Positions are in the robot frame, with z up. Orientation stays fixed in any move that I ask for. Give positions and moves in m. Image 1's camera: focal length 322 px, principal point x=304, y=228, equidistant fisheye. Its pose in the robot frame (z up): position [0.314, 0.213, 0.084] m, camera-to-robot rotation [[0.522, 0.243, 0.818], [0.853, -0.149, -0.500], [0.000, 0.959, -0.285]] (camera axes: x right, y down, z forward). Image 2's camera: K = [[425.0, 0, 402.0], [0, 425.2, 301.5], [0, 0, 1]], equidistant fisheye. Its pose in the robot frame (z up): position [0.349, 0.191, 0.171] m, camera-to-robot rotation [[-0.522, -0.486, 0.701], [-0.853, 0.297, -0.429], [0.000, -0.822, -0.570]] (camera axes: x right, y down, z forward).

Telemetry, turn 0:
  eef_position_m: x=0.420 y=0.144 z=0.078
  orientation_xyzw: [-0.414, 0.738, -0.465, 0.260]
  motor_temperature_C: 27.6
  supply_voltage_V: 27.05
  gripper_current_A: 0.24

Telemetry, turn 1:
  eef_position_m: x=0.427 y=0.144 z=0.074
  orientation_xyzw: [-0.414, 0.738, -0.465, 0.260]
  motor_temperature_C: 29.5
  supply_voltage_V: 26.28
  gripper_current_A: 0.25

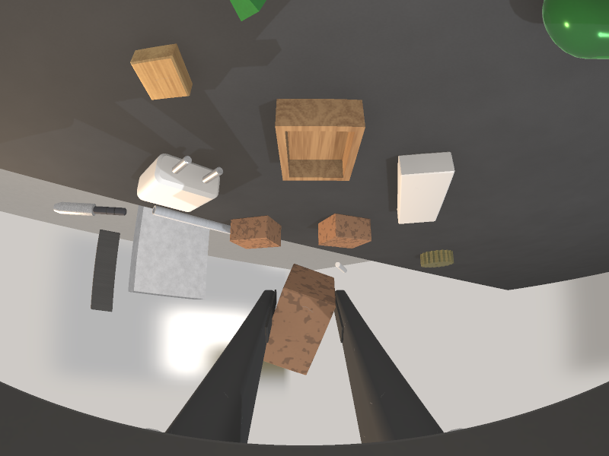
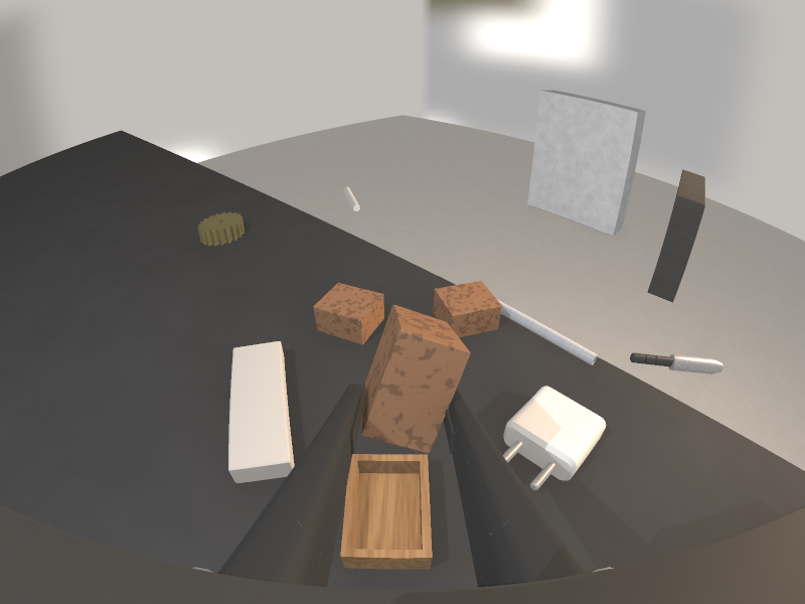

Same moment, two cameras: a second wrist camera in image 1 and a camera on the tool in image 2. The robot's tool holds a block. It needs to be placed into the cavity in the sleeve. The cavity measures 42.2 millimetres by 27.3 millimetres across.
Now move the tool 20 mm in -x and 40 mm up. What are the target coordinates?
x=0.407 y=0.144 z=0.114

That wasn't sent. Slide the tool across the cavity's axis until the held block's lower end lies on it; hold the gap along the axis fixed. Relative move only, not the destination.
x=0.001 y=0.003 z=0.000
